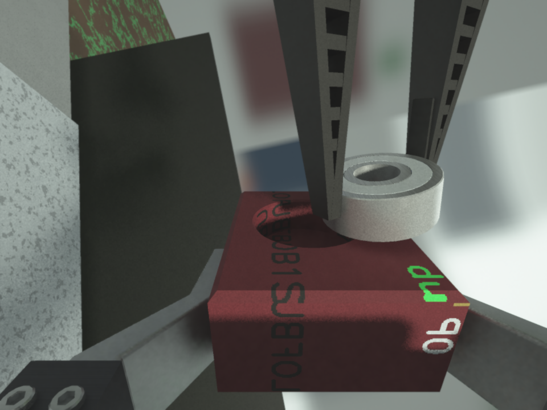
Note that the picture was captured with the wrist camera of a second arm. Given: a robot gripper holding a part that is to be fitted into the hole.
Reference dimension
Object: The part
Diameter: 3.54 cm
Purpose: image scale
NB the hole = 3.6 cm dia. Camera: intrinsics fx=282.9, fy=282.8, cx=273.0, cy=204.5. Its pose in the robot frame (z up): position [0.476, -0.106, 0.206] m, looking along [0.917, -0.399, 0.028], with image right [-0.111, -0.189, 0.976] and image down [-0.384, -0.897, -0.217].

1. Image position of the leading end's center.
(376, 209)

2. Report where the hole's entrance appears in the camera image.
(306, 219)

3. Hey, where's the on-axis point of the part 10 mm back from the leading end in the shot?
(376, 181)

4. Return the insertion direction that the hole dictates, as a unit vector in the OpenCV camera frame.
[0.00, 0.92, 0.39]

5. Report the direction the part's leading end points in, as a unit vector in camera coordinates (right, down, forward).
[0.16, 0.88, 0.45]

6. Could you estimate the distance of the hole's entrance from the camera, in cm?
9.8 cm

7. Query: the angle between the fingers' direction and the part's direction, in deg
12.3

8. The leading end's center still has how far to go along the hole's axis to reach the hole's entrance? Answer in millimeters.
5 mm

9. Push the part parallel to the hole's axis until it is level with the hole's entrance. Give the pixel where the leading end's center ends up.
(374, 224)

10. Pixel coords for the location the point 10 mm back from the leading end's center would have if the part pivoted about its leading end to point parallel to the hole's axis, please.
(380, 180)

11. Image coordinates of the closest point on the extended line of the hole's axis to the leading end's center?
(307, 205)

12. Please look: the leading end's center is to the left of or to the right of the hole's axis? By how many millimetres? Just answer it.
22 mm right

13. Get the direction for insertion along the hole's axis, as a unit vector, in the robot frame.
[0.00, -0.98, -0.19]

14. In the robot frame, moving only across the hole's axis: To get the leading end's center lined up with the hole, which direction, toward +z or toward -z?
-z

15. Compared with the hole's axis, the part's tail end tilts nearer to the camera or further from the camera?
nearer

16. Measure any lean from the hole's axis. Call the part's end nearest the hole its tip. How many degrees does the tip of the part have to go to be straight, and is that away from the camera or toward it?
7.0°, toward the camera

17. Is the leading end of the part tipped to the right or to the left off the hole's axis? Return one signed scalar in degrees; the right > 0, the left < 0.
+8.0

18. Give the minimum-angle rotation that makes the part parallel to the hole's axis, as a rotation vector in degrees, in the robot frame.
[10, 1, -4]

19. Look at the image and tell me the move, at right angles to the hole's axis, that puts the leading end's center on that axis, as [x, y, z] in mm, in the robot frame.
[6.0, 4.1, -21.0]
